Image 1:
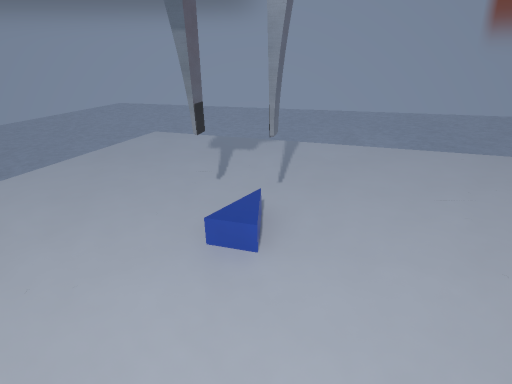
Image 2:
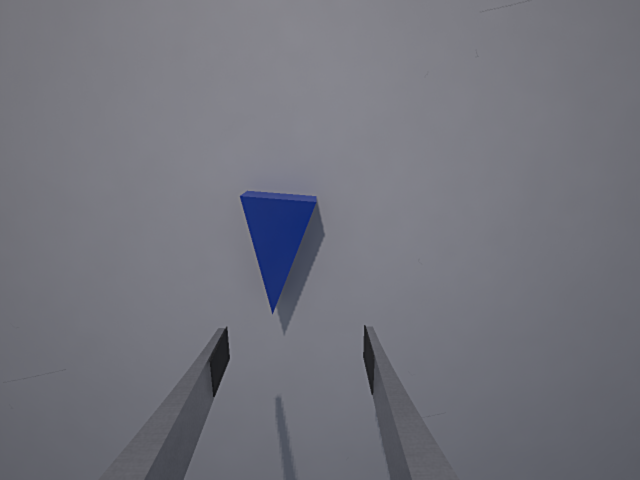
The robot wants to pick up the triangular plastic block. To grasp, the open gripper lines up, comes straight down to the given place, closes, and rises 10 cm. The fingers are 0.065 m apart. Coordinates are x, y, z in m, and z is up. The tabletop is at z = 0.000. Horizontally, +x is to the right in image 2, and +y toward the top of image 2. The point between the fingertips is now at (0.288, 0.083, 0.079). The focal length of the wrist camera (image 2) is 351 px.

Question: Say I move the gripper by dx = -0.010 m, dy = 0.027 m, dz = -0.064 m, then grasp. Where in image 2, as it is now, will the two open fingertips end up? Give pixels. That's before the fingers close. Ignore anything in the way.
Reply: (233, 250) and (335, 250)

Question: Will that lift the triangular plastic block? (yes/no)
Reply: yes
